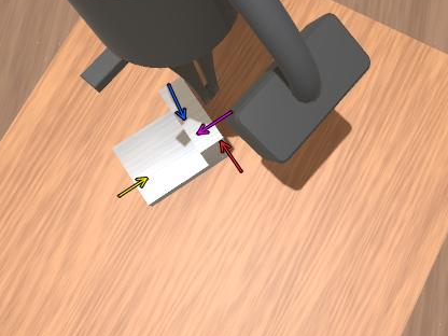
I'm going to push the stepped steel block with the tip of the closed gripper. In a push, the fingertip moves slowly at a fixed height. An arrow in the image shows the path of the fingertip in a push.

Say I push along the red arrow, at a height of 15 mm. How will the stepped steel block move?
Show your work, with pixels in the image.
The push goes from [241, 171] to [221, 142].
In the image, it goes mostly up.
The center of mass is at [183, 138].
The push's line passes right of the center of mass.
Pushing up, right of the center of mass, turns it counterclockwise.
Answer: It slides, and turns counterclockwise by about 10° (seen from above).
